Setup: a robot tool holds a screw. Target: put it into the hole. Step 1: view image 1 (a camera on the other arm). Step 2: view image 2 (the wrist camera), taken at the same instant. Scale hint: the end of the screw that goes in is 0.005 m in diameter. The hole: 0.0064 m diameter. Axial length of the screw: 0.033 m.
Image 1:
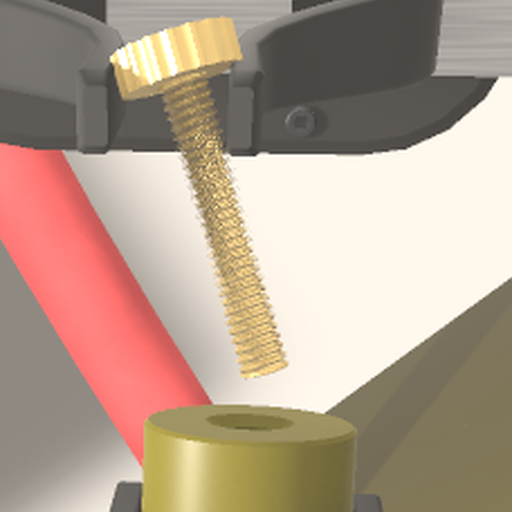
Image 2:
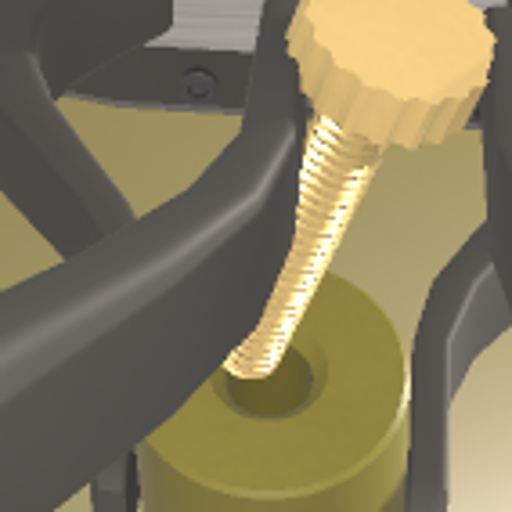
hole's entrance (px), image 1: (249, 421)
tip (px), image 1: (265, 371)
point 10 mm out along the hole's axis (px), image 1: (254, 318)
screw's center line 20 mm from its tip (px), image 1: (208, 172)
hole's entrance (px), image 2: (268, 368)
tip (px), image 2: (245, 350)
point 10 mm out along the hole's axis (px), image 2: (264, 279)
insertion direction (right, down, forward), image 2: [0.05, 0.80, 0.60]
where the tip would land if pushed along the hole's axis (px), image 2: (247, 391)
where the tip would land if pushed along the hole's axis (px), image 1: (263, 418)

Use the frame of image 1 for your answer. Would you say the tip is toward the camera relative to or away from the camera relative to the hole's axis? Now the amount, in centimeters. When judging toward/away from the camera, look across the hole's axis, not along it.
0.21 cm away

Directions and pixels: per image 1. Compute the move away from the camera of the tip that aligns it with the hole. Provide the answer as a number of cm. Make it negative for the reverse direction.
-0.21

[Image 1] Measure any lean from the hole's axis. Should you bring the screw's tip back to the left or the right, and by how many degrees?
The left, 17.9°

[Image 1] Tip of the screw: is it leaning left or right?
Right.

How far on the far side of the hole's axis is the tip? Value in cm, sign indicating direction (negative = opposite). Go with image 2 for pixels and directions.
-0.18

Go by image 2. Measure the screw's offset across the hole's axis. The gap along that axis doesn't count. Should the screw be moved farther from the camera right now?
Yes

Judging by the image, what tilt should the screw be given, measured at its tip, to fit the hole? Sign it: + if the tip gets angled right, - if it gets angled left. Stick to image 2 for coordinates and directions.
17.9°

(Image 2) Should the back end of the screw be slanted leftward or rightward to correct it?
It should be slanted leftward.
